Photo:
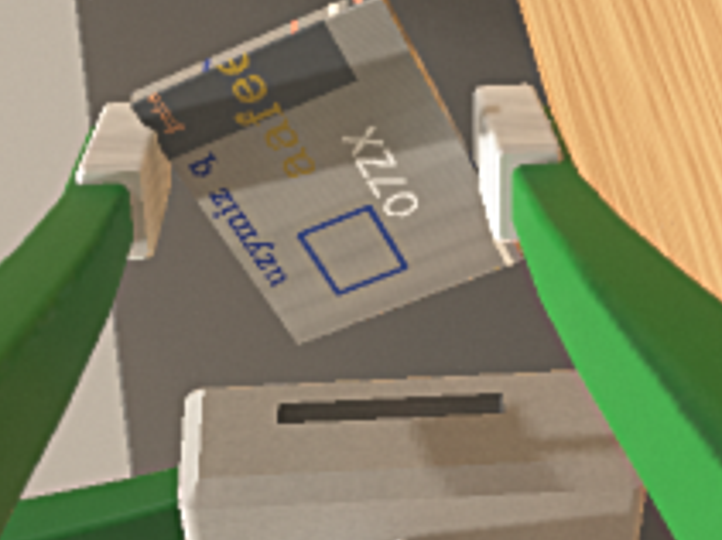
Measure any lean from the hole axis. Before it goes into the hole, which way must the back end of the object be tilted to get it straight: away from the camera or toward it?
The back end must be tilted 2° toward the camera.
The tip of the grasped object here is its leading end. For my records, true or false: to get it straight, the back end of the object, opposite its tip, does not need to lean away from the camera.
True
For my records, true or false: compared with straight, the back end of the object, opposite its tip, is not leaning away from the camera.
False
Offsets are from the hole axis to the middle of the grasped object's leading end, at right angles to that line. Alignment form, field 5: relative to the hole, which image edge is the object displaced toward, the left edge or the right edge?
Right edge
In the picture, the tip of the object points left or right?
right
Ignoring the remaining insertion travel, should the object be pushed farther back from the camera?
Yes.
